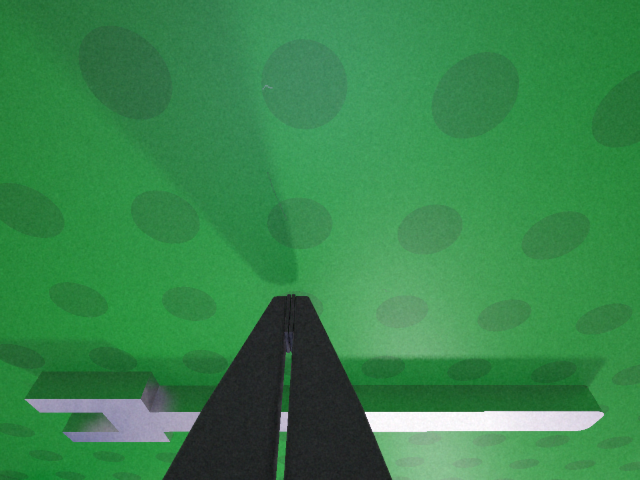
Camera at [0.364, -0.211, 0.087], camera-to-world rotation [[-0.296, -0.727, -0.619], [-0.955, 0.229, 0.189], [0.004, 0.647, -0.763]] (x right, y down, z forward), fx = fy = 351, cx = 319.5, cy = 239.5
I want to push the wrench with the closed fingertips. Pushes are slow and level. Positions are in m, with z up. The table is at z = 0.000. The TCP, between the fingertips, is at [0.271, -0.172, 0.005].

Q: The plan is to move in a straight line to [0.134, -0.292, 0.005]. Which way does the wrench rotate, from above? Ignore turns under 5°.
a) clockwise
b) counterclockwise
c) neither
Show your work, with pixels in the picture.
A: The push goes from [292, 304] to [587, 417].
In the picture, it goes mostly right.
The center of mass is at [300, 408].
The push's line passes above the center of mass.
Pushing right, above the center of mass, turns it clockwise.
Answer: a

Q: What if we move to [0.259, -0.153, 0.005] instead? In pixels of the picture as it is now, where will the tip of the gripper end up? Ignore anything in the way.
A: [256, 333]

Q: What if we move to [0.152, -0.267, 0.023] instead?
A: [559, 447]

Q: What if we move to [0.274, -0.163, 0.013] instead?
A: [262, 322]
